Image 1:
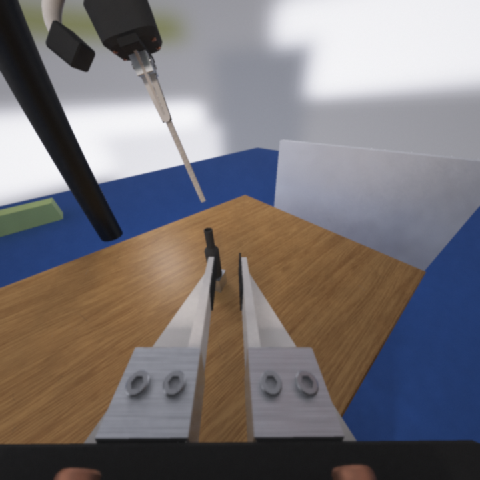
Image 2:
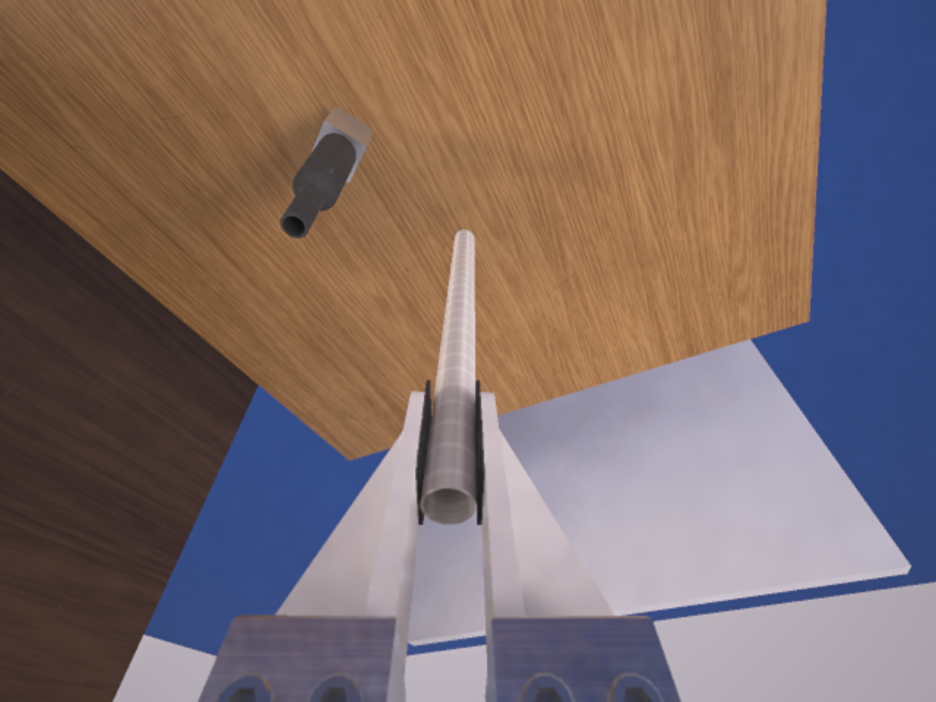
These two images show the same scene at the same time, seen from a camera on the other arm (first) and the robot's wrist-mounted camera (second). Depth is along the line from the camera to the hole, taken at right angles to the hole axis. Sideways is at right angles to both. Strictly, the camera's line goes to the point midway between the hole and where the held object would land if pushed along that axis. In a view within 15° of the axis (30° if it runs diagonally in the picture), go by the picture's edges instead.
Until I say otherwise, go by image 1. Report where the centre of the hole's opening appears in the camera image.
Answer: [208, 229]
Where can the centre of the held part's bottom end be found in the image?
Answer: [203, 200]
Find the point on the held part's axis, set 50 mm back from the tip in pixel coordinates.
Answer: [191, 174]
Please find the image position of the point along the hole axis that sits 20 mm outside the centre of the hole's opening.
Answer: [206, 218]
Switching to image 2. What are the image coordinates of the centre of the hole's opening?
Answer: [294, 226]
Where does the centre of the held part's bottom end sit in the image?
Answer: [464, 239]
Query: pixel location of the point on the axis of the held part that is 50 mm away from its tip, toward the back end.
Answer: [462, 279]
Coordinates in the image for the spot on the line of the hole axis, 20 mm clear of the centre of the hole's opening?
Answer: [281, 248]
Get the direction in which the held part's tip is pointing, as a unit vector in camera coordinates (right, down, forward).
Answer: [0.01, -0.50, 0.87]
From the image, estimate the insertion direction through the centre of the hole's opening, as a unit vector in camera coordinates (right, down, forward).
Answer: [-0.01, -0.68, 0.73]
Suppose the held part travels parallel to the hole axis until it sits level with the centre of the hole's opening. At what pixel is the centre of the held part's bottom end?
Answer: [464, 227]
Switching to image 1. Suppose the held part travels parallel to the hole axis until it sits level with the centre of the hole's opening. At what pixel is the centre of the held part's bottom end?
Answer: [204, 206]
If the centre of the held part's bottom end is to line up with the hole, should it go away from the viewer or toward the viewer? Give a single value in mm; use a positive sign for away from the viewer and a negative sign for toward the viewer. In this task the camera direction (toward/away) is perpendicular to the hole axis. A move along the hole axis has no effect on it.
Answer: -80
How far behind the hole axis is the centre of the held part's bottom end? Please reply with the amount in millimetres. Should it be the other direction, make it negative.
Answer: 80
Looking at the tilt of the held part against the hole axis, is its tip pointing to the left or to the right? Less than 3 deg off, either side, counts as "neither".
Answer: Right
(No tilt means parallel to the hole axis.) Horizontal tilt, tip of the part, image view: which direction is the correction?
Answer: Left
